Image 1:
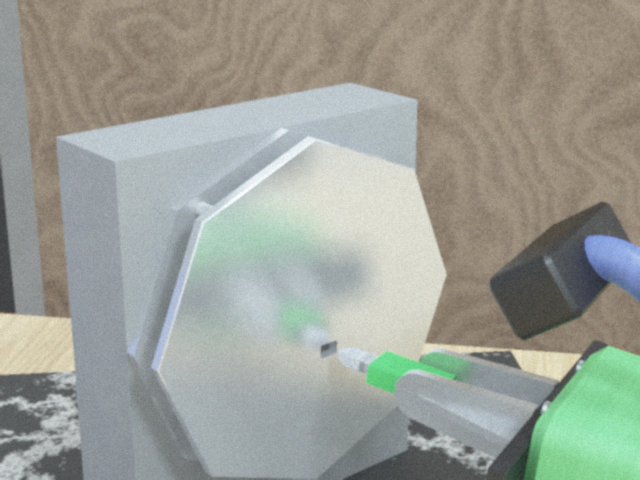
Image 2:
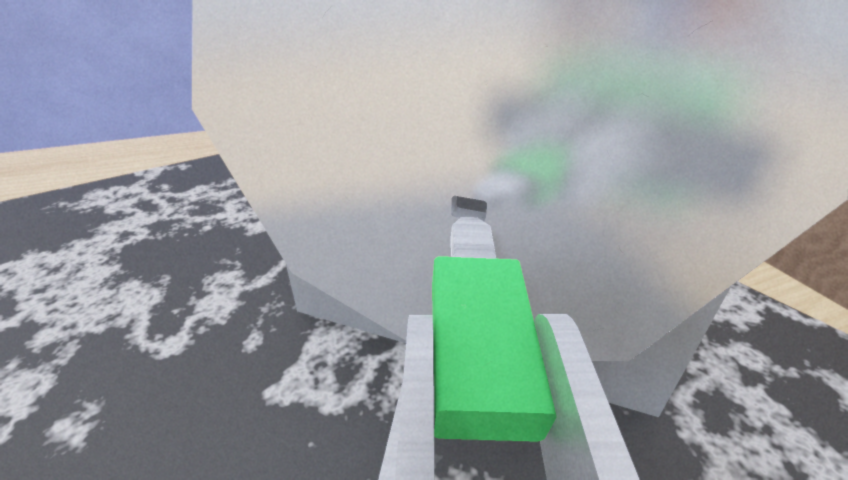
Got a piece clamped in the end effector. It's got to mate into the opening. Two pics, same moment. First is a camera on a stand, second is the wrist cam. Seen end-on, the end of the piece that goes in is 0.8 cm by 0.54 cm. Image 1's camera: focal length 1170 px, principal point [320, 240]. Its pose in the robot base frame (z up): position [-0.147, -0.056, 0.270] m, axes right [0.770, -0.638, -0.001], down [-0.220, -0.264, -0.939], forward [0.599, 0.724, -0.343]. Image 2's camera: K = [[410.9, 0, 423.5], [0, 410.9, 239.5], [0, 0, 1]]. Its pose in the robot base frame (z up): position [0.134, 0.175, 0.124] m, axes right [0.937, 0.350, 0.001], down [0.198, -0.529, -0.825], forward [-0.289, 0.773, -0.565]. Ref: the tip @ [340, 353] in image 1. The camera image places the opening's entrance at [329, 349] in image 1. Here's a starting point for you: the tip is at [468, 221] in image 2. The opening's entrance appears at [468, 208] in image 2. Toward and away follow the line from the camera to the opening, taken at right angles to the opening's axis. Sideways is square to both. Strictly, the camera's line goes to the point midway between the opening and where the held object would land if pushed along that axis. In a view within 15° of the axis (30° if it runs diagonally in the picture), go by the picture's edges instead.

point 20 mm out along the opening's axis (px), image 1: [363, 367]
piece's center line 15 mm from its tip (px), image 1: [374, 366]
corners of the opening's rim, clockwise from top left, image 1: [320, 345], [337, 339], [337, 353], [320, 359]
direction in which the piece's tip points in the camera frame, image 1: [-0.86, -0.28, 0.43]
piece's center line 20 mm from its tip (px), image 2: [476, 290]
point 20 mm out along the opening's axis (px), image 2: [440, 258]
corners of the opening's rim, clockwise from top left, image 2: [451, 195], [487, 201], [485, 222], [450, 216]
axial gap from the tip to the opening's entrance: 5.0 mm
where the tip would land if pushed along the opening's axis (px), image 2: [474, 210]
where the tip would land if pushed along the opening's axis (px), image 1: [331, 348]
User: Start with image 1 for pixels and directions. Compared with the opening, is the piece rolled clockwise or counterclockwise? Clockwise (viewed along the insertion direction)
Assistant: clockwise
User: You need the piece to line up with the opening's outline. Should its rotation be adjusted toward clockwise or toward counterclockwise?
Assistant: It should be adjusted toward counterclockwise.
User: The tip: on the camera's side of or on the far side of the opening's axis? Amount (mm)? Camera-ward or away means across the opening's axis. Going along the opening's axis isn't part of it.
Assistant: 1.3 mm to the far side
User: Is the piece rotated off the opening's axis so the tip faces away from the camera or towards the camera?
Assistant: towards
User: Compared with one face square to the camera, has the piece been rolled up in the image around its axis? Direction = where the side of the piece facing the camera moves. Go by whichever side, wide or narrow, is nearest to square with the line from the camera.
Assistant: no
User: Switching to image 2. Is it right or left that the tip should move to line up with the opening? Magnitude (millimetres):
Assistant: 1.4 mm left
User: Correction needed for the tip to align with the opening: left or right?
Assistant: left
